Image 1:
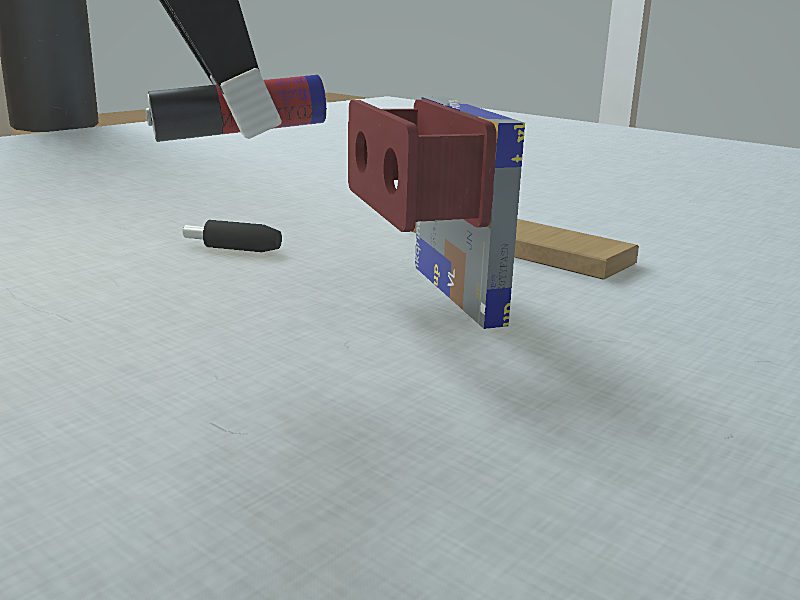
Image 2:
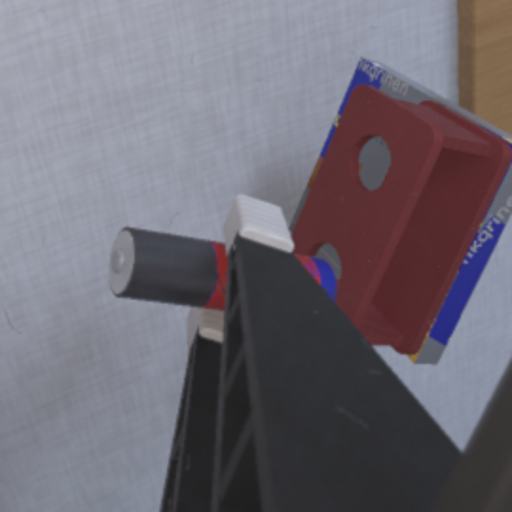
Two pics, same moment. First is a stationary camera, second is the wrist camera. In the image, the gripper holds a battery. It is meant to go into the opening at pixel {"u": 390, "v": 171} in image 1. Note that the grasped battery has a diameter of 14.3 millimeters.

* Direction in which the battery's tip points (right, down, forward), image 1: [0.95, -0.17, 0.27]
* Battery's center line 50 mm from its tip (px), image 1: (151, 116)
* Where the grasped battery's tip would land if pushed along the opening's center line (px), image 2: (383, 295)
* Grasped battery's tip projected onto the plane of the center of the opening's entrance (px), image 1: (384, 98)
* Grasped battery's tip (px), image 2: (318, 290)
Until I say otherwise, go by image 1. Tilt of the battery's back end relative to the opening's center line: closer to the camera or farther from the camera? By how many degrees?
Farther, 1 deg
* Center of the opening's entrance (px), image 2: (322, 269)
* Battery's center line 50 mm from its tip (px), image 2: (120, 261)
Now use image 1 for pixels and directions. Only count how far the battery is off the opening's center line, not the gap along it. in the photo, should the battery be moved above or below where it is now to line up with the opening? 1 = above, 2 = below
2
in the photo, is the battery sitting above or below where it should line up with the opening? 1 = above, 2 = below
1
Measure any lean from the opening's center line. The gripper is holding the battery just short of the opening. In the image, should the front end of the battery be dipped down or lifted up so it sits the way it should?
down
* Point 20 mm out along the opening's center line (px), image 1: (328, 173)
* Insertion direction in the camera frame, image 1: [0.95, -0.08, 0.30]
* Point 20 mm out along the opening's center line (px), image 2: (262, 263)
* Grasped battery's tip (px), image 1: (321, 98)
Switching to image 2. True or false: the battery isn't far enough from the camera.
True
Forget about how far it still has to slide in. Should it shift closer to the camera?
No
